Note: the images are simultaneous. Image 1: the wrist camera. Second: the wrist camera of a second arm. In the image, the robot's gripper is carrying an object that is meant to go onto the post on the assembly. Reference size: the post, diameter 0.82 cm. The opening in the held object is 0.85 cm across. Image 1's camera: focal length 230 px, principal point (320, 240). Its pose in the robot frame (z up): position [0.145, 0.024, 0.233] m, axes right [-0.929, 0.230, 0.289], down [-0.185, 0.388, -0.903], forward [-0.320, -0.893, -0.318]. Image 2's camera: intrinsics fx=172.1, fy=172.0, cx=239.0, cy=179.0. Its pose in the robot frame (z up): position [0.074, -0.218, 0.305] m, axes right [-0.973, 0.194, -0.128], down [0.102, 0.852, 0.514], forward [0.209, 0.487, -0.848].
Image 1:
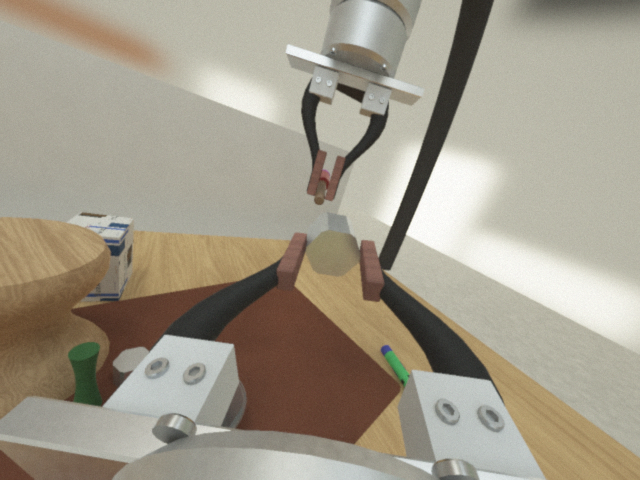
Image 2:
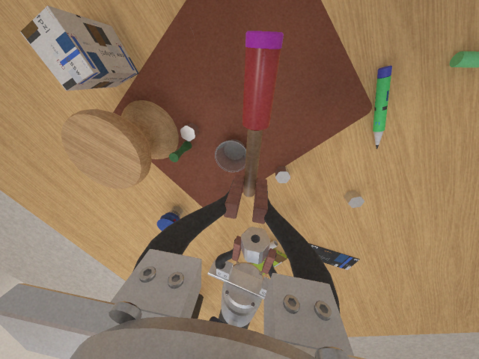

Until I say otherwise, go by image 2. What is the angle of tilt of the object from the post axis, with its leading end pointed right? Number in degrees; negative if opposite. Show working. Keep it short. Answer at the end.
Leading end at (255, 238)
20 mm back along its center line: (254, 249)
If it were straight, that would be at (253, 249)
The difference has a component of 1.2 px right
At about 1.02 px/mm, that's 1.2 / 1.02 = 1.2 mm
Its back end leans asin(1.2 / 20) = 3° that way, so its leading end points left
So: -3
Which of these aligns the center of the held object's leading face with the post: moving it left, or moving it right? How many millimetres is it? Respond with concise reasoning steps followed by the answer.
Leading end at (255, 238), post at (248, 194)
Gap along the axis ≈ 54.8 mm
Pushed straight on, it lands at (262, 197)
Its miss has a component of 14.0 px right
Scale that way ≈ 1.4 px/mm
Offset = 14.0 / 1.4 = 10.0 mm
So: Left, 10.0 mm
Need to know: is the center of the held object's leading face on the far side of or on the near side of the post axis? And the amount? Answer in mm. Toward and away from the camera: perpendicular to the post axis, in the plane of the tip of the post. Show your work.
Image 2: leading end at (255, 238), post at (248, 194)
Image 1: leading end at (331, 233), post at (319, 200)
Let g be the gap along the axis, d the offset away from image 2's camera, and s the offset to the right in image 2
s ≈ 10.0 mm
In image 2 it looks 39.8 mm out along the axis: 0.71 g - 0.7 d + 0.04 s = 39.8
In image 1 it looks 17.1 mm out along the axis: 0.31 g + 0.95 d + 0.08 s = 17.1
Solving: g = 54.8 mm, d = -0.7 mm
So: Near side, 0.7 mm
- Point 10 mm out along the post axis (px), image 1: (318, 204)
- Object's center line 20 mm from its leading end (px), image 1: (333, 252)
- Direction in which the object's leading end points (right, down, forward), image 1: [-0.01, -0.48, 0.88]
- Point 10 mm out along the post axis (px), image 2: (248, 203)
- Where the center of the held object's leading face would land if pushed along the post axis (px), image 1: (331, 203)
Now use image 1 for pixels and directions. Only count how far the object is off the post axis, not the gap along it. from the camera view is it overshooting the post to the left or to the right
to the right
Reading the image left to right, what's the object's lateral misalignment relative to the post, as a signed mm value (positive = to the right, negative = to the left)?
+10.0 mm
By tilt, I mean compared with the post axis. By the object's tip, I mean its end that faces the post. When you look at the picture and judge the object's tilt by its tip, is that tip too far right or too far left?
The tip is too far left.
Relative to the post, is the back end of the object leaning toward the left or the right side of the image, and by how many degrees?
Toward the right side, 3 degrees
